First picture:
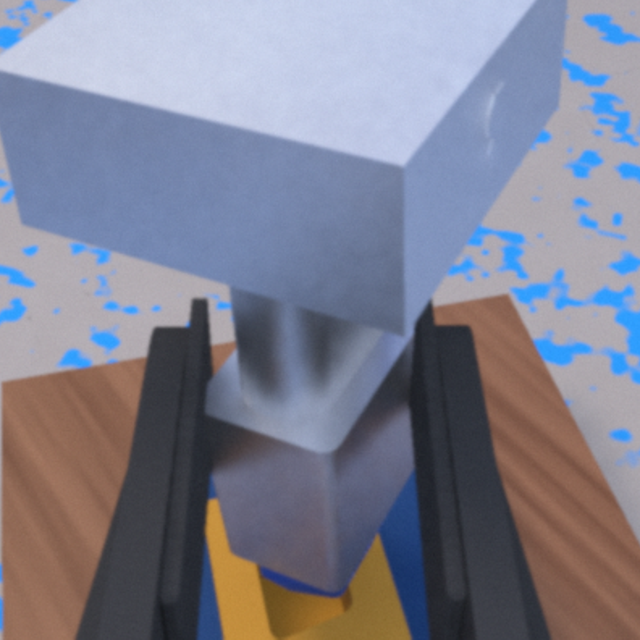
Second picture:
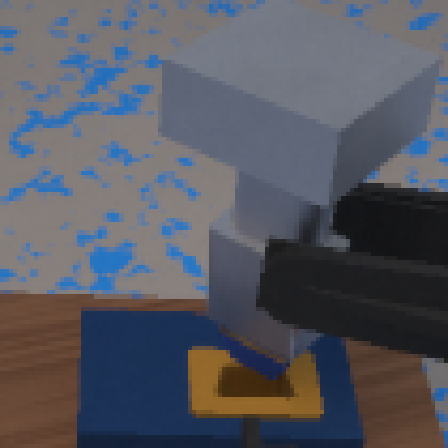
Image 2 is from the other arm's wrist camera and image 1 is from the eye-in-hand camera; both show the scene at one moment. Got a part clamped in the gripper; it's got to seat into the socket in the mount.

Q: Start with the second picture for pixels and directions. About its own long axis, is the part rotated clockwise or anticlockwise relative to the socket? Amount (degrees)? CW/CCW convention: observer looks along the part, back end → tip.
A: Clockwise, 38.8°
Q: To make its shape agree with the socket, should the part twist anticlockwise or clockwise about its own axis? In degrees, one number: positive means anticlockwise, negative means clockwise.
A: 38.8
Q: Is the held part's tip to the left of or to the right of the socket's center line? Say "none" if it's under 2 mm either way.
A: none
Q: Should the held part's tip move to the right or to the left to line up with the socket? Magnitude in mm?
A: Left, 0.7 mm
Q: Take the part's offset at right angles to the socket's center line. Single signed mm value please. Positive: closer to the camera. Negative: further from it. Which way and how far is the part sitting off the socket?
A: -3.7
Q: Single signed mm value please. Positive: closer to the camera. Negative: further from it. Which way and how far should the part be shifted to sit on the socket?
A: 3.7
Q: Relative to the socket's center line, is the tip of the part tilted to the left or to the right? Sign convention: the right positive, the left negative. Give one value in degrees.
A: 0.0
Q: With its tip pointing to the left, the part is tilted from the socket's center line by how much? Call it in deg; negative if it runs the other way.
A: 0.0
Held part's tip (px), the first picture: [331, 561]
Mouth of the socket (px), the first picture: [301, 571]
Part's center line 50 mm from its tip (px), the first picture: [309, 220]
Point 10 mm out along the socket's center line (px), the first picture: [296, 516]
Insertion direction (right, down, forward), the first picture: [0.04, 0.80, 0.60]
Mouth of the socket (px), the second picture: [254, 381]
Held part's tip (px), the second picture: [260, 361]
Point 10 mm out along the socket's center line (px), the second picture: [259, 345]
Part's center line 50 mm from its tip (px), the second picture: [289, 162]
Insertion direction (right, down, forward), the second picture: [-0.05, 0.76, 0.65]
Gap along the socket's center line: 2.5 mm
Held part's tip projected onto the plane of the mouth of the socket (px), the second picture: [259, 370]
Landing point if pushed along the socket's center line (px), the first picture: [332, 575]
